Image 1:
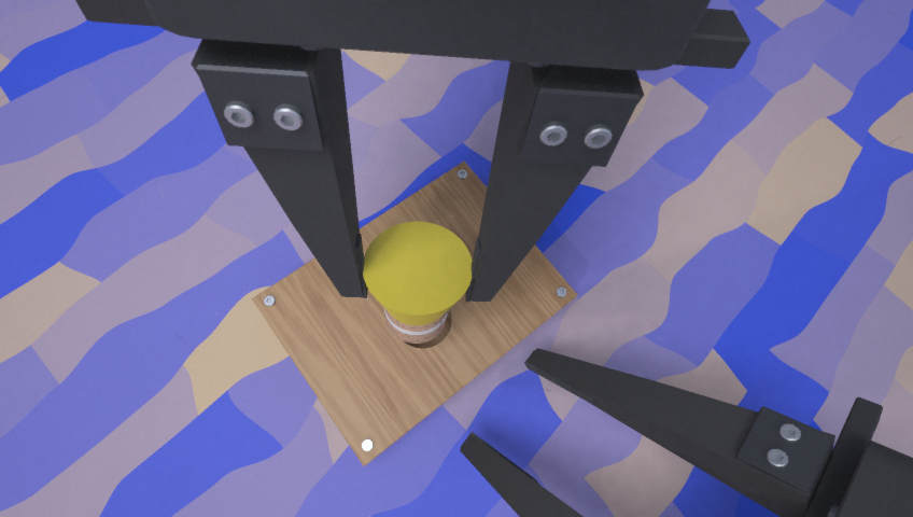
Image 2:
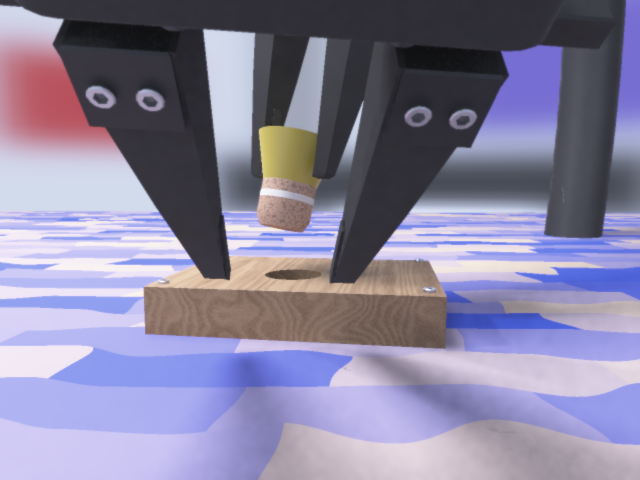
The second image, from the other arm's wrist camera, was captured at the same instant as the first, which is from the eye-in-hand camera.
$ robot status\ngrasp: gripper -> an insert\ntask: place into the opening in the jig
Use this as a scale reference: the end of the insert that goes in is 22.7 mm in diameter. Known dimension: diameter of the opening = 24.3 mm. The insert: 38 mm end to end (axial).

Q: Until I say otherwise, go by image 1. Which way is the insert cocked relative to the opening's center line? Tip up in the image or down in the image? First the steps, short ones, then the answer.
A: Tip at (416, 319)
30 mm back along its center line: (417, 279)
If it were straight, that would be at (416, 300)
The difference has a component of 22.3 px up in the image
At about 3.03 px/mm, that's 22.3 / 3.03 = 7.4 mm
Its top leans asin(7.4 / 30) = 14° that way, so its tip points down in the image
Answer: Down

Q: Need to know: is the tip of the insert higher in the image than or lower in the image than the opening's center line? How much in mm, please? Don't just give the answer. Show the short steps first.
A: Tip at (416, 319), opening at (422, 319)
Gap along the axis ≈ 19.8 mm
Pushed straight in, it lands at (416, 329)
Its miss has a component of 10.2 px down in the image
Scale that way ≈ 2.39 px/mm
Offset = 10.2 / 2.39 = 4.3 mm
Answer: Lower, 4.3 mm

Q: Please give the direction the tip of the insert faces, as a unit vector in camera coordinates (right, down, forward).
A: [-0.09, 0.54, 0.84]

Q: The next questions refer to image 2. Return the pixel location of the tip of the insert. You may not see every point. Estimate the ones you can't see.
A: (281, 228)

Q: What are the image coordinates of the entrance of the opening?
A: (293, 274)

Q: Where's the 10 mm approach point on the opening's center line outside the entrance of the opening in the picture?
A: (293, 251)

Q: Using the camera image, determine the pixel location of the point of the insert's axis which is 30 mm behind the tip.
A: (294, 158)

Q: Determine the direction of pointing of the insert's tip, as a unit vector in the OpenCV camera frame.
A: [-0.19, 0.98, -0.05]

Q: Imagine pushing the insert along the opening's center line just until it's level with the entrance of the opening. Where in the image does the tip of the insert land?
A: (281, 274)

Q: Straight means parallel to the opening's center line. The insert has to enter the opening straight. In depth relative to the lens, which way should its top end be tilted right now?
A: Toward the lens

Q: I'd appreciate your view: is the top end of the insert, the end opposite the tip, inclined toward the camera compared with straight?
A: No
